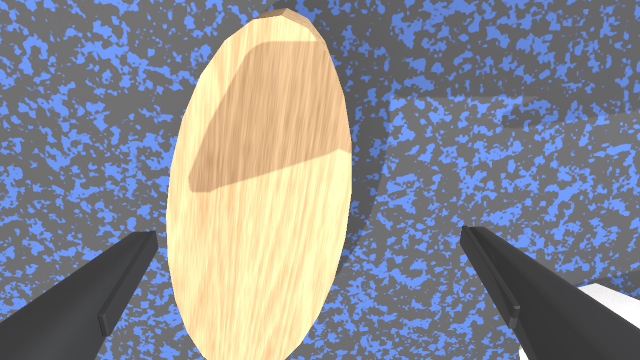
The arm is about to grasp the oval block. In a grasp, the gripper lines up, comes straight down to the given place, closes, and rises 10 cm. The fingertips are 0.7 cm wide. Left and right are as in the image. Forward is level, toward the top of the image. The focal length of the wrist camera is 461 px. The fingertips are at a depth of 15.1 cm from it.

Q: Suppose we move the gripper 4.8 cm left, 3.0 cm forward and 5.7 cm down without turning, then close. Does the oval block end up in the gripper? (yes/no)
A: no

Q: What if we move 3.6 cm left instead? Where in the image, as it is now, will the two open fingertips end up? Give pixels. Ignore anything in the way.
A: (46, 240) and (352, 235)

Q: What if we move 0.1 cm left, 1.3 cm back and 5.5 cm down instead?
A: (196, 201) and (417, 198)

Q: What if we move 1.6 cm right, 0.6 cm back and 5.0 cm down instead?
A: (231, 191) and (459, 188)
